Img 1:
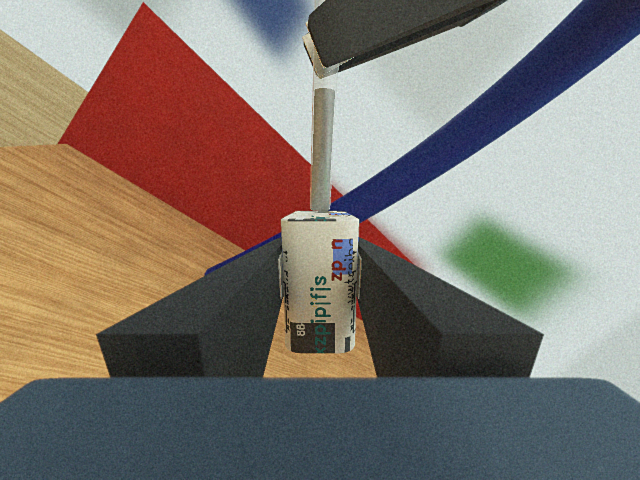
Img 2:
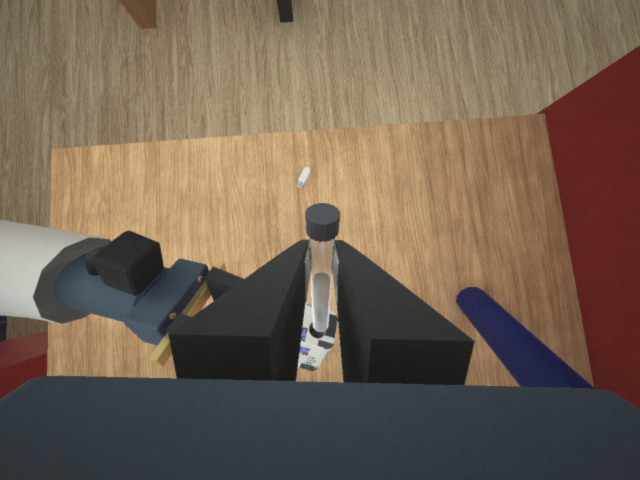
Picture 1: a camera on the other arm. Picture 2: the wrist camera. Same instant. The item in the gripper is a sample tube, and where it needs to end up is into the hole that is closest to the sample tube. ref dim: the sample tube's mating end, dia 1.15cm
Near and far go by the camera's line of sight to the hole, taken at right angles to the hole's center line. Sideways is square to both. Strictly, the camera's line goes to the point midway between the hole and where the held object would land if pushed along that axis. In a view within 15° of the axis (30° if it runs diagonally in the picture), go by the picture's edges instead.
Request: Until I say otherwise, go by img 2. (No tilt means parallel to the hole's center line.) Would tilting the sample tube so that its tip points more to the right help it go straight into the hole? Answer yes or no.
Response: no
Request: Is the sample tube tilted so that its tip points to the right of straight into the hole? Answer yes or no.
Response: yes
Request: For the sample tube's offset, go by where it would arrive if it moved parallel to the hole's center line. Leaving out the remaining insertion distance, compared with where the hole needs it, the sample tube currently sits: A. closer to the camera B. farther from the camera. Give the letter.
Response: B
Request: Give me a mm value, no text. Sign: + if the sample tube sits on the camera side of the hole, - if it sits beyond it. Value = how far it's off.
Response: -4
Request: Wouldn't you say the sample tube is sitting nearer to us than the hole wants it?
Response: No
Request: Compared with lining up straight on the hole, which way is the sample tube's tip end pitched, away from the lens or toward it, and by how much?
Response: Away from the lens, 5°
